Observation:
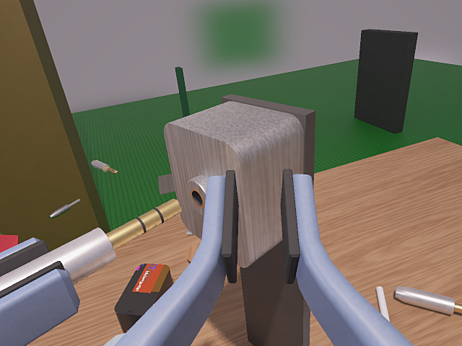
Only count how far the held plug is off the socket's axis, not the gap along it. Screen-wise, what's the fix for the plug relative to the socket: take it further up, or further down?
Take it further down on the screen.
